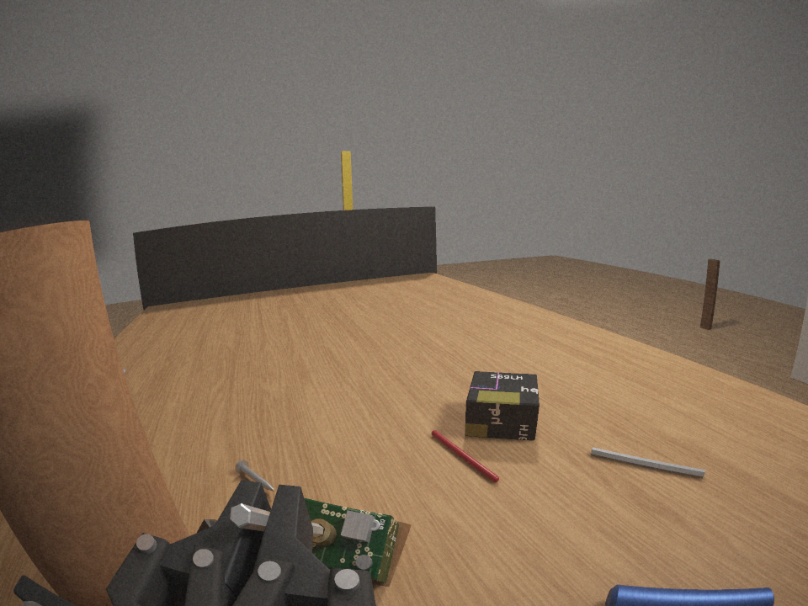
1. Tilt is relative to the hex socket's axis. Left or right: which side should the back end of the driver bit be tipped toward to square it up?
Left

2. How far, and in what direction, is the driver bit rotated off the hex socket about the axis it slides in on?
11 degrees counterclockwise

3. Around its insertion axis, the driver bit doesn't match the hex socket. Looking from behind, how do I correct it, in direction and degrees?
Clockwise by 11°

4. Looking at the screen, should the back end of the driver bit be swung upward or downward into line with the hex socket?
upward

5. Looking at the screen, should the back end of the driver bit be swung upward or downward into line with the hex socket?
upward
